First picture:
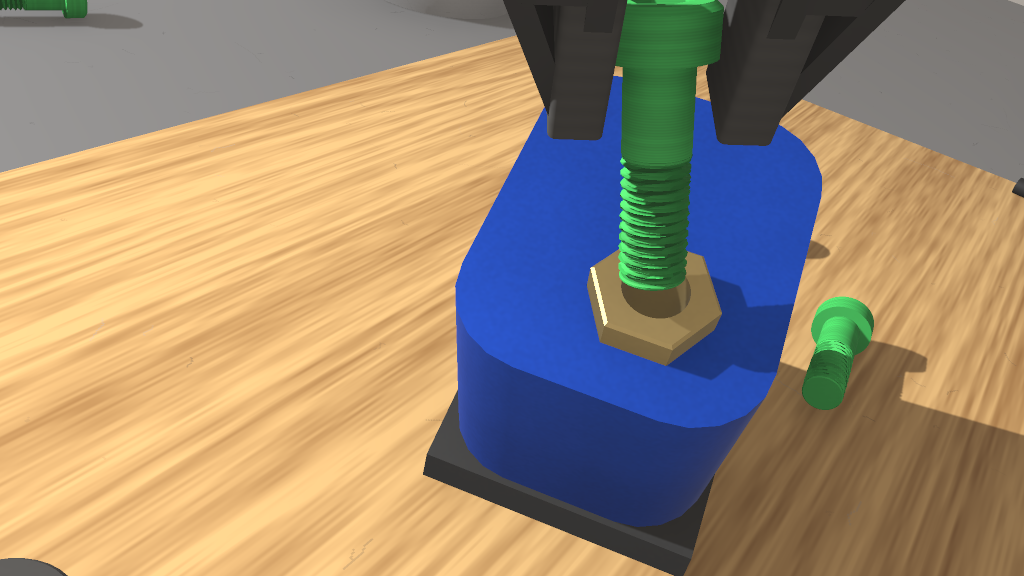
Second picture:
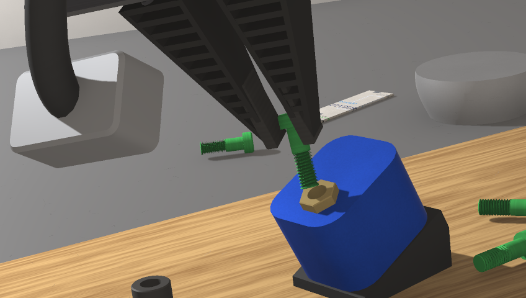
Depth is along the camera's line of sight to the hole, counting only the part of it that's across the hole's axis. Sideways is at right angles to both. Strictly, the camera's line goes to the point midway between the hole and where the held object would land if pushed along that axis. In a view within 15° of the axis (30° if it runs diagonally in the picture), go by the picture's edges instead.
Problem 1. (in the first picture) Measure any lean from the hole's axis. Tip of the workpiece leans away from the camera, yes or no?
No
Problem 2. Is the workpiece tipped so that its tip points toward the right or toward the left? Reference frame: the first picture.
Its tip points toward the right.
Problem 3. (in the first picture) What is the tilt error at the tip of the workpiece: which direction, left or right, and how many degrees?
Right, 14.3°
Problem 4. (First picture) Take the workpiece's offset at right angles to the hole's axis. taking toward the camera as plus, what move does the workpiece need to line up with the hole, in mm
-1 mm
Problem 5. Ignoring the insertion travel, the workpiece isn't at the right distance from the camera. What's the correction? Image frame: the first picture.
Move it farther from the camera.
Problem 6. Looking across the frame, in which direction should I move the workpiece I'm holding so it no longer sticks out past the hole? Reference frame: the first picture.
To the right.
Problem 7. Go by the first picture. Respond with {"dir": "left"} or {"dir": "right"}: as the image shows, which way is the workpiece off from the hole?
{"dir": "left"}
